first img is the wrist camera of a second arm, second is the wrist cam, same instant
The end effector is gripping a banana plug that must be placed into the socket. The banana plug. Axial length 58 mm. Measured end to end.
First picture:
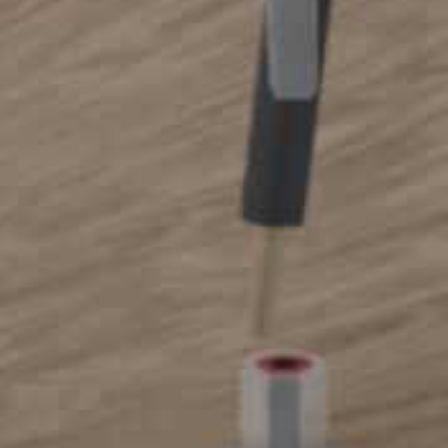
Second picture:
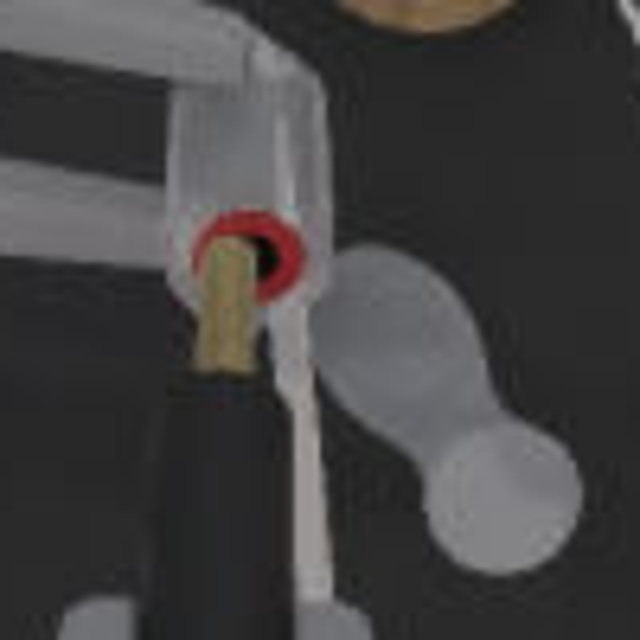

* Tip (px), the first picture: [257, 335]
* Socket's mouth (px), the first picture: [284, 364]
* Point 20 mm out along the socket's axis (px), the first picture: [284, 237]
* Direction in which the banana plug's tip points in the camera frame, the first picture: [-0.12, 0.99, 0.12]
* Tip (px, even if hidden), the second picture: [228, 251]
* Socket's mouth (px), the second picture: [248, 258]
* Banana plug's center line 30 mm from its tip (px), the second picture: [219, 547]
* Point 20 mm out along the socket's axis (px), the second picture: [249, 415]
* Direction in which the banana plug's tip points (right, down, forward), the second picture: [-0.01, -0.44, 0.90]
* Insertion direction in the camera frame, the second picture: [-0.03, -0.33, 0.94]
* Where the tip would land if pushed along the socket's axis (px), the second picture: [228, 212]
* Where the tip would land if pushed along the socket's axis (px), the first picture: [257, 368]
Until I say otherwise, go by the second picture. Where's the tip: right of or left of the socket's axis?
Left
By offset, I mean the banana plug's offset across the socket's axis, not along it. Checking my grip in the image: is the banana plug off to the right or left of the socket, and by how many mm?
Left, 1.5 mm
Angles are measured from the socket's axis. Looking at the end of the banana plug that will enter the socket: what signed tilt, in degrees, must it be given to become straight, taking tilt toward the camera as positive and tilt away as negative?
-7°
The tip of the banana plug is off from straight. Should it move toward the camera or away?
away
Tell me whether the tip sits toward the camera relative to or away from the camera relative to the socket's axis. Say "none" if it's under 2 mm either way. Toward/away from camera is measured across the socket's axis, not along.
Toward
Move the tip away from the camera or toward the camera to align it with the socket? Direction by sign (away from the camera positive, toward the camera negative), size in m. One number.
+0.0041
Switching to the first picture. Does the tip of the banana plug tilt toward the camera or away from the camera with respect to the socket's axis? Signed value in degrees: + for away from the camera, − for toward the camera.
0
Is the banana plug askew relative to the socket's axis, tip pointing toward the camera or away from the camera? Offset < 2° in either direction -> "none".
none
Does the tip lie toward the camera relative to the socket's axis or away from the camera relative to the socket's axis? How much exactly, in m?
Toward, 0.0017 m
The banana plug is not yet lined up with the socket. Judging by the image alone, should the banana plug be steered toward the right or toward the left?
Toward the right
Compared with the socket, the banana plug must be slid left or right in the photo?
Right
